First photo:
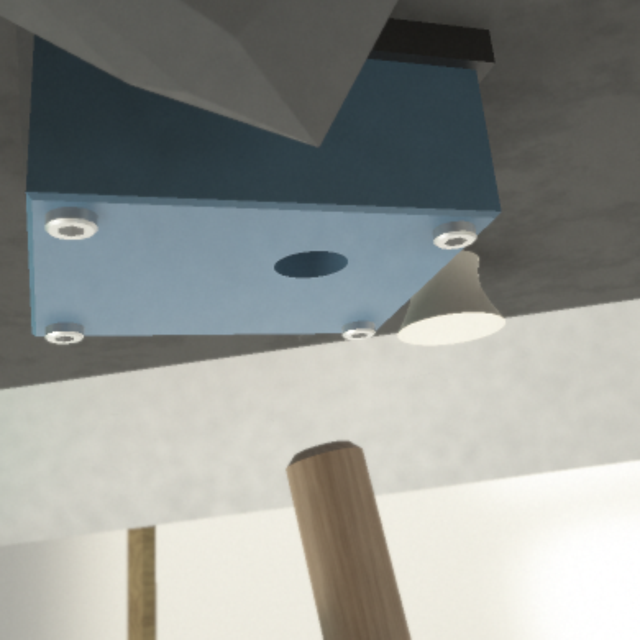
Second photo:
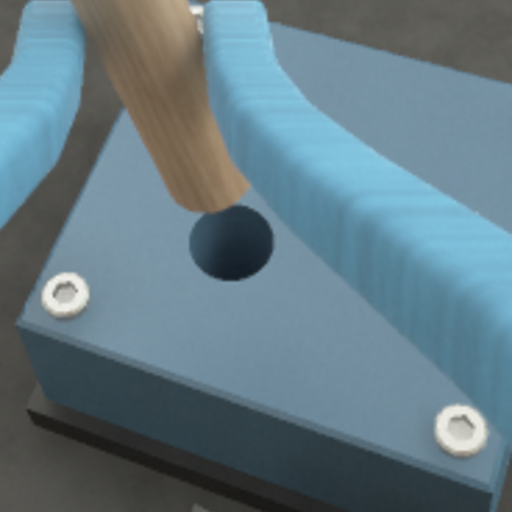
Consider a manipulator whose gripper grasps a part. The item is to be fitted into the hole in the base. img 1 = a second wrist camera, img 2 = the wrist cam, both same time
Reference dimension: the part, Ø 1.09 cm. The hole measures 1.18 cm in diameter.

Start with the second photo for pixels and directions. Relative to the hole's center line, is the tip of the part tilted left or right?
right
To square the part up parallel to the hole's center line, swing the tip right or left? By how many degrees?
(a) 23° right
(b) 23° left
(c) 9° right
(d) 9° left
d
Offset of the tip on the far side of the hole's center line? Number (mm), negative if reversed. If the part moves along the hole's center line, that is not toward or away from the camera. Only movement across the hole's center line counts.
-8
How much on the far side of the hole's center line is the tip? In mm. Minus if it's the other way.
-8
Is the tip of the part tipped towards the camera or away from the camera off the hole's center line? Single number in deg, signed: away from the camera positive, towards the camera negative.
-1
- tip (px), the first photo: (322,449)
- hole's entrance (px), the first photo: (311,265)
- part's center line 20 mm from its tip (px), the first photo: (358,602)
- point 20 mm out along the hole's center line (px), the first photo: (321,389)
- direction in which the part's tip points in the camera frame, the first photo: [-0.26, -0.89, 0.38]
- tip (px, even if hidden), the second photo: (212,179)
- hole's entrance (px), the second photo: (231,242)
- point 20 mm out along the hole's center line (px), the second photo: (219,166)
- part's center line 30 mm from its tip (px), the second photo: (145,34)
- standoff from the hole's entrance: 30 mm
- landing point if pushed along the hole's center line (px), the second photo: (232,294)
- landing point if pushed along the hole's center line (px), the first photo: (305,247)
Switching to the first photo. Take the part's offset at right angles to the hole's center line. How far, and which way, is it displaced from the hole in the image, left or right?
1 mm left
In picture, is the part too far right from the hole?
No
